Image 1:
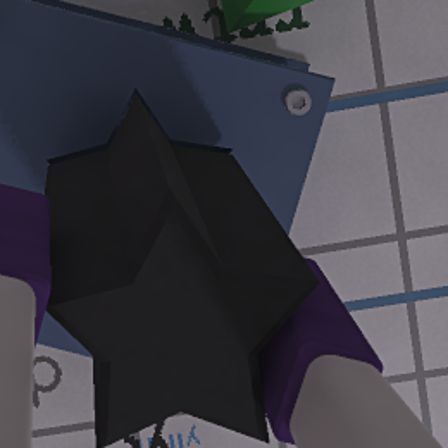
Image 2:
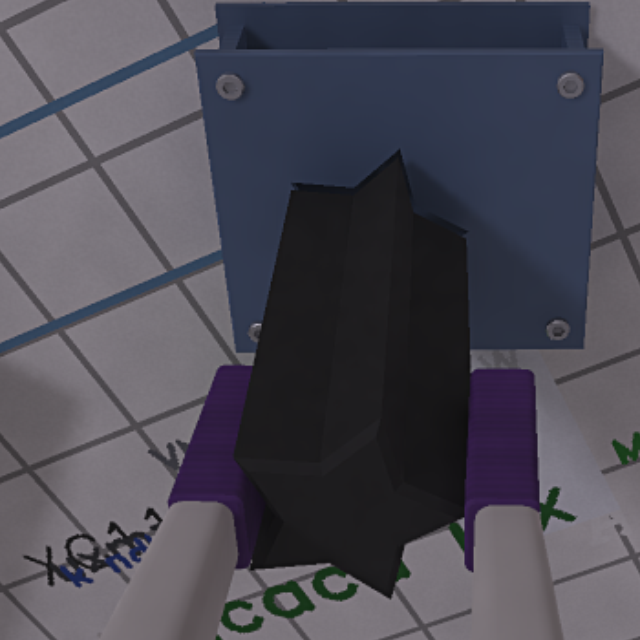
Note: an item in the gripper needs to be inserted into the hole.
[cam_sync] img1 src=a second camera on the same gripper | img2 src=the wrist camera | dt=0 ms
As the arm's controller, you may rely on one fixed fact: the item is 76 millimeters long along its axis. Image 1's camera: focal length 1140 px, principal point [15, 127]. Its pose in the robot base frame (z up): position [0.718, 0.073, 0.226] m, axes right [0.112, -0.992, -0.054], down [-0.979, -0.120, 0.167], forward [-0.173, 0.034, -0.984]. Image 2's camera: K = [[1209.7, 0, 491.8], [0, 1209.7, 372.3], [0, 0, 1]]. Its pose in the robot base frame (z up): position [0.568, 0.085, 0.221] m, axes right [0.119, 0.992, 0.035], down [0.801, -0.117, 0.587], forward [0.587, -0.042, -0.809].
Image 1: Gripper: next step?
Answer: It's lined up and straight, so guide it straight in.
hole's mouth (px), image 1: [140, 184]
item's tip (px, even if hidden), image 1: [141, 187]
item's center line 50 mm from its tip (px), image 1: [161, 270]
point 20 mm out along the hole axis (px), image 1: [147, 210]
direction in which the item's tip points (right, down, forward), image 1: [0.05, -0.17, 0.98]
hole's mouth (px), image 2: [373, 232]
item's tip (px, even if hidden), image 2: [372, 236]
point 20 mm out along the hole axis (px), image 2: [368, 290]
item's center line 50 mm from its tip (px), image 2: [357, 401]
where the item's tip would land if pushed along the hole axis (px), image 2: [373, 231]
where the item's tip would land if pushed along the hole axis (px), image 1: [140, 185]
